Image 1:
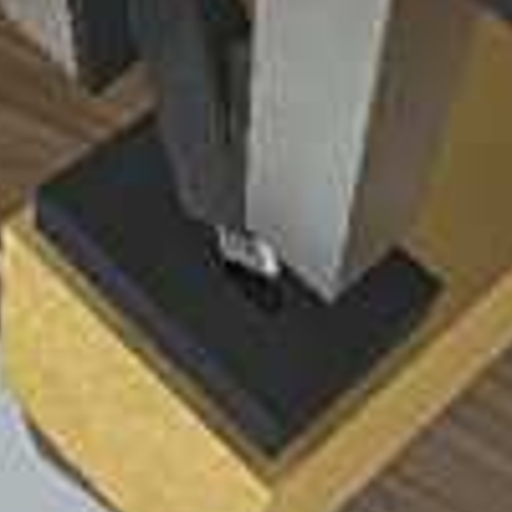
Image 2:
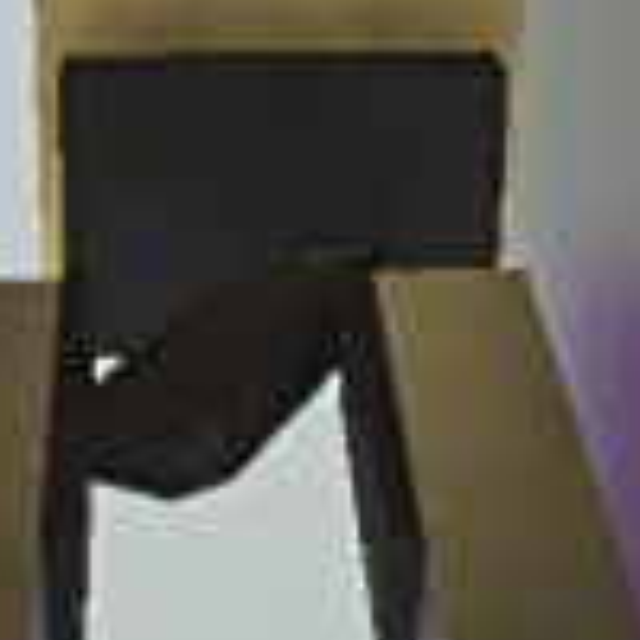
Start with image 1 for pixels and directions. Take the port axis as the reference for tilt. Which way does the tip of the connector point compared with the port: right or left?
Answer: Right

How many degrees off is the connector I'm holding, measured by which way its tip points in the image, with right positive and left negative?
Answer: 24°

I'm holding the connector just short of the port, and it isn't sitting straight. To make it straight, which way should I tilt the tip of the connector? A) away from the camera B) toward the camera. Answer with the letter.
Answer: A
